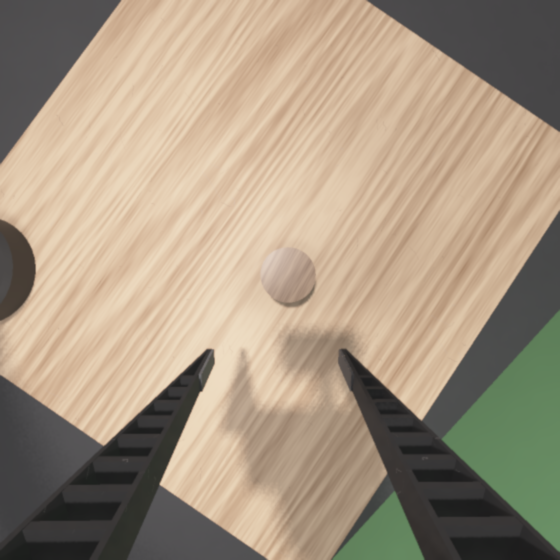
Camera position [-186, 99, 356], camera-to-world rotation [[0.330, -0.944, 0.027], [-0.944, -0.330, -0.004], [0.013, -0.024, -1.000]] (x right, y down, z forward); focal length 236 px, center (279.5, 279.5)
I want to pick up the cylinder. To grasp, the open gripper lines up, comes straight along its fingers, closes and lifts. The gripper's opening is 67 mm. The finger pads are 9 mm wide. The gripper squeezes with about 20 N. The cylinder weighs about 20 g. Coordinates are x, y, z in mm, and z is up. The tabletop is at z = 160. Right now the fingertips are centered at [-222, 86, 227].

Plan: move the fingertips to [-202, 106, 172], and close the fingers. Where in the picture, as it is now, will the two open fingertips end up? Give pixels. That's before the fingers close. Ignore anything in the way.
[217, 302] and [304, 302]

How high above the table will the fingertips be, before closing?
12 mm

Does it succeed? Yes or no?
No
